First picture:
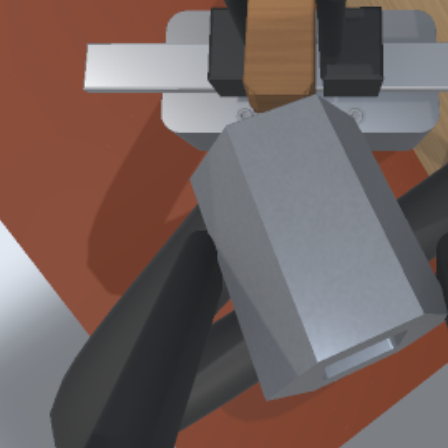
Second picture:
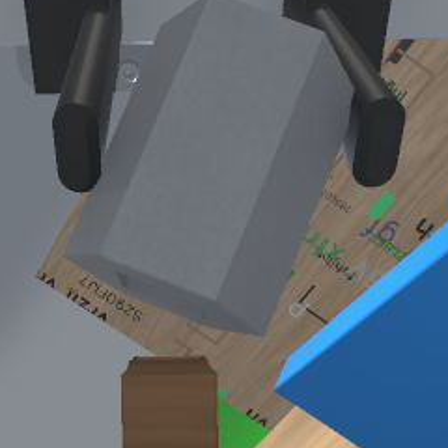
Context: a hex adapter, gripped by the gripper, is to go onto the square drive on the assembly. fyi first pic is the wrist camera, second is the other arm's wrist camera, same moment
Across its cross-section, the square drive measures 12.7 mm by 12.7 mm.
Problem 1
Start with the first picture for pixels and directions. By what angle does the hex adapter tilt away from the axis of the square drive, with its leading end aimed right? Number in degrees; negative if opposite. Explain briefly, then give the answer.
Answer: Leading end at (274, 146)
30 mm back along its center line: (343, 309)
If it were straight, that would be at (267, 328)
The difference has a component of 74.6 px right
At about 6.45 px/mm, that's 74.6 / 6.45 = 11.6 mm
Its rear end leans asin(11.6 / 30) = 23° that way, so its leading end points left
=> -23

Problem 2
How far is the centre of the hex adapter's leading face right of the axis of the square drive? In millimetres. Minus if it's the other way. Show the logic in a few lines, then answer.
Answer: Leading end at (274, 146), square drive at (280, 104)
Gap along the axis ≈ 8.6 mm
Pushed straight on, it lands at (275, 101)
Its miss has a component of 5.0 px left
Scale that way ≈ 5.49 px/mm
Offset = 5.0 / 5.49 = 0.9 mm
=> -0.9

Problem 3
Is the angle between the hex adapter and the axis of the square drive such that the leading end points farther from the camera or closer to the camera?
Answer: farther

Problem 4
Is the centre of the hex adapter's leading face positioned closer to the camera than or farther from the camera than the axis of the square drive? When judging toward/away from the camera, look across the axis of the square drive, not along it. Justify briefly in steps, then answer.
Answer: The first picture: leading end at (274, 146), square drive at (280, 104)
The second picture: leading end at (161, 296), square drive at (168, 357)
Let g be the gap along the axis, d the offset away from the first picture's camera, and s the offset to the right in the first picture
s ≈ -0.9 mm
In the first picture it looks 7.4 mm out along the axis: 0.92 g + 0.38 d = 7.4
In the second picture it looks 8.6 mm out along the axis: 1.0 g - 0.04 d = 8.6
Solving: g = 8.6 mm, d = -1.2 mm
=> closer

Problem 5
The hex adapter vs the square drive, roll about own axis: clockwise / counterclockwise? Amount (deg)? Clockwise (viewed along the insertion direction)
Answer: clockwise, 4°

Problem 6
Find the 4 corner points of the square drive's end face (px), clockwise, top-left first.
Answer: (248, 92), (308, 92), (309, 114), (254, 114)

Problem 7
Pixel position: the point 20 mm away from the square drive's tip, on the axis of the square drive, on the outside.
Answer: (277, 212)

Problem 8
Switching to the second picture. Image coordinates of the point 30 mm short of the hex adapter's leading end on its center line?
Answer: (240, 106)

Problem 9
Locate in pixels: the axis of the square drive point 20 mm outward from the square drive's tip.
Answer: (165, 213)

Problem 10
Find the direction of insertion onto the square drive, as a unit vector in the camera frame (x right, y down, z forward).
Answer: [0.02, 1.00, 0.02]

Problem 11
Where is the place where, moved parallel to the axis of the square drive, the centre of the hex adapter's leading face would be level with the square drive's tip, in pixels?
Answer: (162, 357)

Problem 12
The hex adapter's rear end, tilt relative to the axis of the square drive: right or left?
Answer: right
